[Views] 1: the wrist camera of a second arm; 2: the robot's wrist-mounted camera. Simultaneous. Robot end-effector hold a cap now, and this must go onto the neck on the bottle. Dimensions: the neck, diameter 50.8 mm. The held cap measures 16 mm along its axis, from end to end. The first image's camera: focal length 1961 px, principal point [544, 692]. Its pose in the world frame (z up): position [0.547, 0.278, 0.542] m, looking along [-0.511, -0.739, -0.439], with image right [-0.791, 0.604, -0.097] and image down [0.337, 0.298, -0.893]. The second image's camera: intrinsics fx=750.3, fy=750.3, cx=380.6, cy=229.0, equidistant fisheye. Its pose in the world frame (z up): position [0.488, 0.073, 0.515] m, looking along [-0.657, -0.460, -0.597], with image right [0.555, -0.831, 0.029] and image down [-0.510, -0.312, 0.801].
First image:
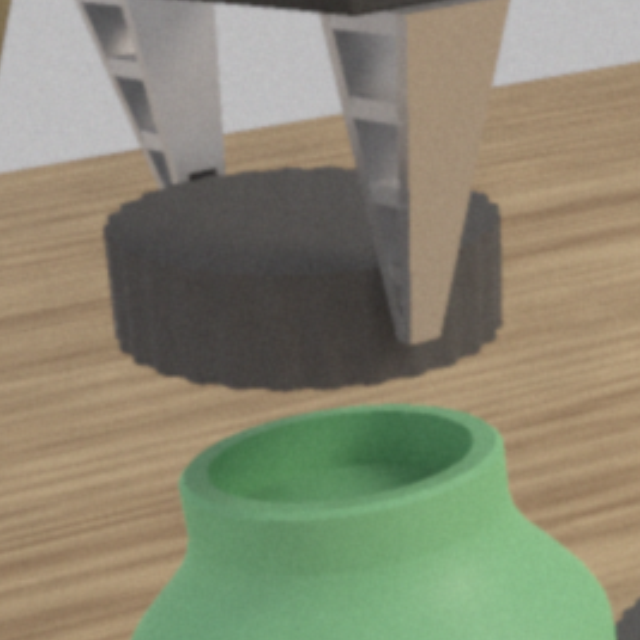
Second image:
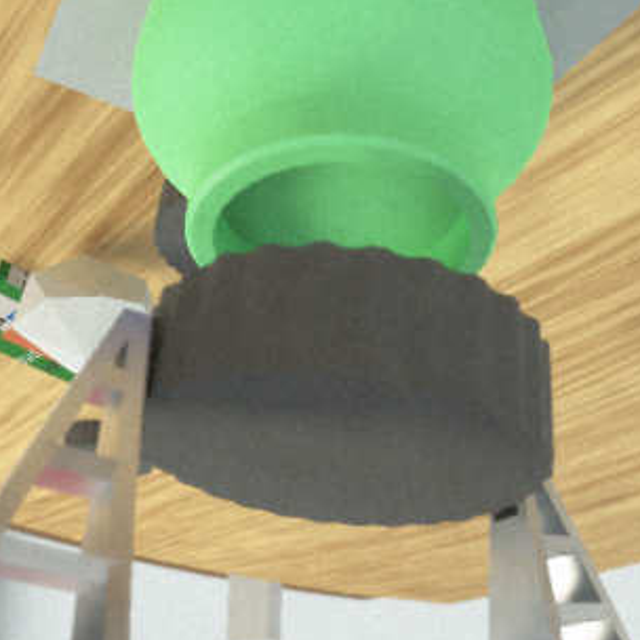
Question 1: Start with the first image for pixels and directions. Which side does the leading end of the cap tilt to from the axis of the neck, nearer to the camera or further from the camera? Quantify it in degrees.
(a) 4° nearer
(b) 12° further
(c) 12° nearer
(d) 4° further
d
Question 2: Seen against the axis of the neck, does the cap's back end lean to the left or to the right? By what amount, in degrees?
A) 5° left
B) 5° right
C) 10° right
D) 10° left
B
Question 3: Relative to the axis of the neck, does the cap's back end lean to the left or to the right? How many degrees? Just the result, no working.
Right, 5°
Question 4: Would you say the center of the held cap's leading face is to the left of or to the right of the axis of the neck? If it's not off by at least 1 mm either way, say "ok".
Left
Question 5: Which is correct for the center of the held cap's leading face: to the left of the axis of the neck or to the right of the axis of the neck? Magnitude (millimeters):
Left, 2 mm
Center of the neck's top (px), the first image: [340, 454]
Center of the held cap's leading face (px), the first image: [310, 324]
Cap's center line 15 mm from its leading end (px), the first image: [304, 226]
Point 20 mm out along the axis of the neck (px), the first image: [321, 329]
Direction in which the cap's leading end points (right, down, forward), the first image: [0.00, 0.87, 0.49]
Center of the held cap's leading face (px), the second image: [348, 362]
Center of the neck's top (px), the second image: [341, 248]
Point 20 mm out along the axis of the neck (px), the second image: [341, 359]
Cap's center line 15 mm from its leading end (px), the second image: [337, 459]
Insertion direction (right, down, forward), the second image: [-0.03, -0.80, 0.60]
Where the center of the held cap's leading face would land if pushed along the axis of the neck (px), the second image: [347, 243]
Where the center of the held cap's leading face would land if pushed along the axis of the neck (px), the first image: [331, 457]
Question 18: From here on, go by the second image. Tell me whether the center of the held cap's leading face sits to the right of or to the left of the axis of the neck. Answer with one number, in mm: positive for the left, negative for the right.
-1
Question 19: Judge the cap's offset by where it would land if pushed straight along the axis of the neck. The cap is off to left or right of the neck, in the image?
Right
